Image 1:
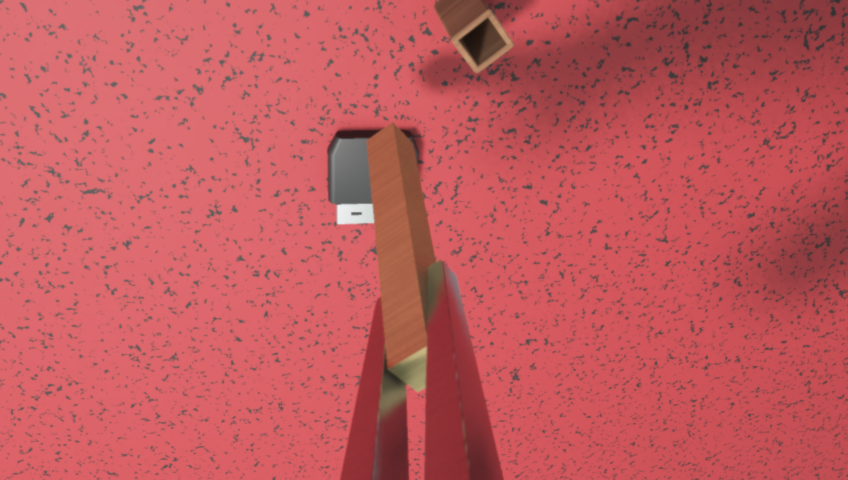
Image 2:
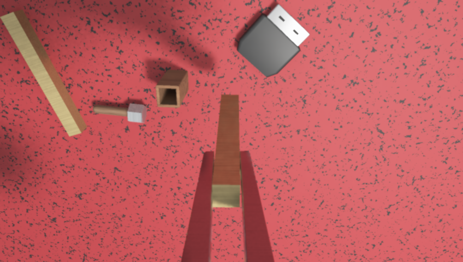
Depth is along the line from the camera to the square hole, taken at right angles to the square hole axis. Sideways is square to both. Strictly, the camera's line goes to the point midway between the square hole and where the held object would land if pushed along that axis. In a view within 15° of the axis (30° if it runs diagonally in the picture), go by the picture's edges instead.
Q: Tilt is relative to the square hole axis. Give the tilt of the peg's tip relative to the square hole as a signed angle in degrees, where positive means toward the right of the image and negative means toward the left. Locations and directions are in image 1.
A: +3°
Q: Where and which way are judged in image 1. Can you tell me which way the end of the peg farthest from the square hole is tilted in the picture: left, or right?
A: Left
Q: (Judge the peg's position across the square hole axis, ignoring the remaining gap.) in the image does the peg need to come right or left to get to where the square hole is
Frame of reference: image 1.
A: right
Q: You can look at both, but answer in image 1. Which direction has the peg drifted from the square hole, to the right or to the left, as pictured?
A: It has drifted to the left.
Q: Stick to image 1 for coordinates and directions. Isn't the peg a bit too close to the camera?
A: No
